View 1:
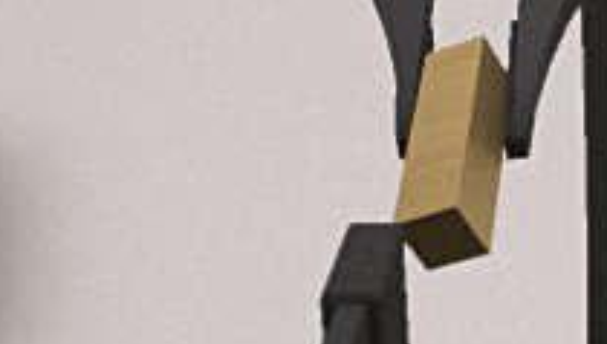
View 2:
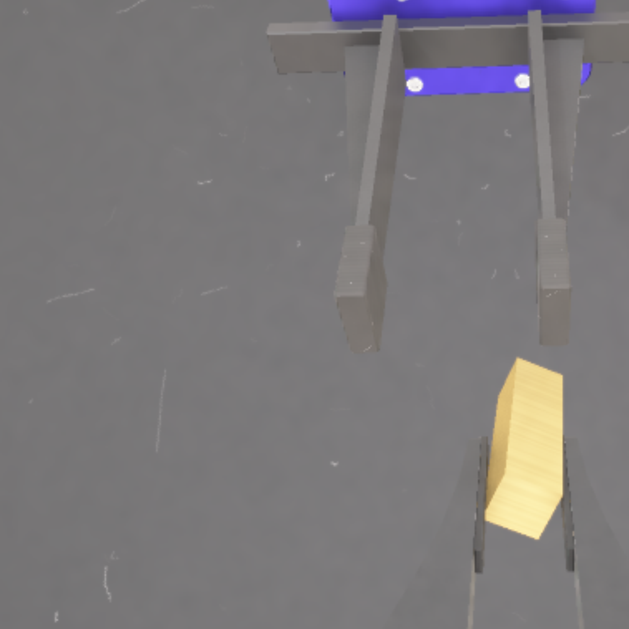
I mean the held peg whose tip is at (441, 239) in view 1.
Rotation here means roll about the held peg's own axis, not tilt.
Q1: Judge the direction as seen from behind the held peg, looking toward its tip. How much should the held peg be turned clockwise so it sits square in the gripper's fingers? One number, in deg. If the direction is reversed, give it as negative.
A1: -24
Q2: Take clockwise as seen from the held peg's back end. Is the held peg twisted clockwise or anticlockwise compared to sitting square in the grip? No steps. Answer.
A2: clockwise
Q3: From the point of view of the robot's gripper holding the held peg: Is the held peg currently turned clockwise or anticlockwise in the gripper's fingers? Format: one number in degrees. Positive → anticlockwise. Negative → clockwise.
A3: -24
